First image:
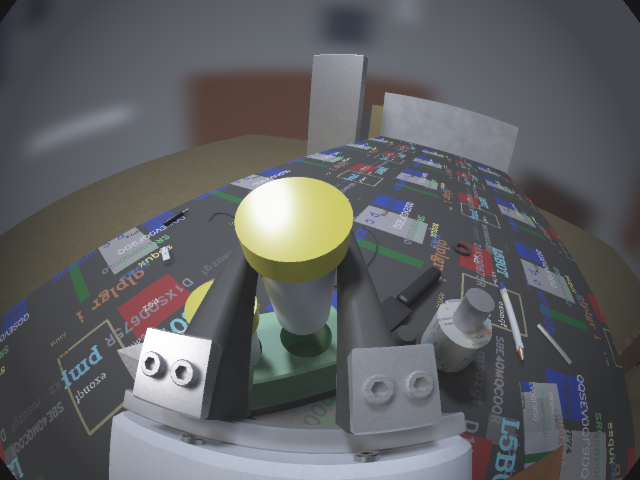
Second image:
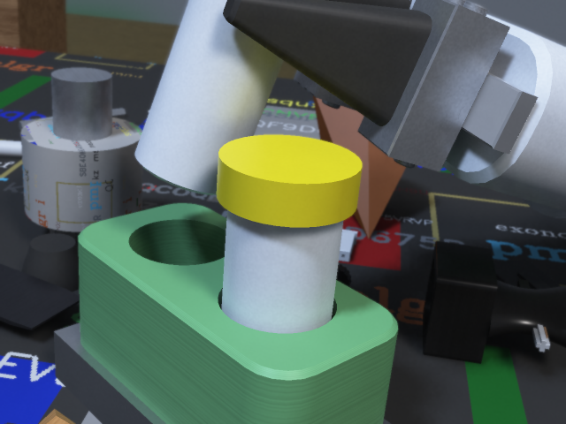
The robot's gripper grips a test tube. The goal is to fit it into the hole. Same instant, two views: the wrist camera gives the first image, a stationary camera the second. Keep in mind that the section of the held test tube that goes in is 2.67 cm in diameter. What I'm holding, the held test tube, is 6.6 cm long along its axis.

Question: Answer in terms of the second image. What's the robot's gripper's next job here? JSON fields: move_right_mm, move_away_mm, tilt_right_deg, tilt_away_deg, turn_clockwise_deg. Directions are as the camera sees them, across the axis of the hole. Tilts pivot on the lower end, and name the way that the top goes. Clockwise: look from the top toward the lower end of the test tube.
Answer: {"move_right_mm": 0.4, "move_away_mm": 2.5, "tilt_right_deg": -18, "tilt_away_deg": -2, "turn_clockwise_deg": 0}
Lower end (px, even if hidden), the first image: x=302, y=310
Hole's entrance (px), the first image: x=306, y=335
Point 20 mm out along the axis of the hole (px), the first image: x=307, y=312
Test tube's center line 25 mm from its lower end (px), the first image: x=300, y=286
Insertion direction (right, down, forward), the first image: [-0.07, 0.84, 0.54]
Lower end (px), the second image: x=183, y=173
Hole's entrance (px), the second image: x=182, y=241
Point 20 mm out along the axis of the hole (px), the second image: x=184, y=172
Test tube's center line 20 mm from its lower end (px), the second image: x=209, y=102
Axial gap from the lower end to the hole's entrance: 20.8 mm
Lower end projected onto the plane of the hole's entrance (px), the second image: x=180, y=245
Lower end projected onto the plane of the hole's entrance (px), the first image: x=302, y=333
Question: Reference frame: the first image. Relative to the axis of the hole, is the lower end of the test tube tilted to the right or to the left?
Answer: Right
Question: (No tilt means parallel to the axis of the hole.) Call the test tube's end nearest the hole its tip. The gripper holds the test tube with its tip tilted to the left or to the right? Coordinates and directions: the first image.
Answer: The tip is tilted to the right.
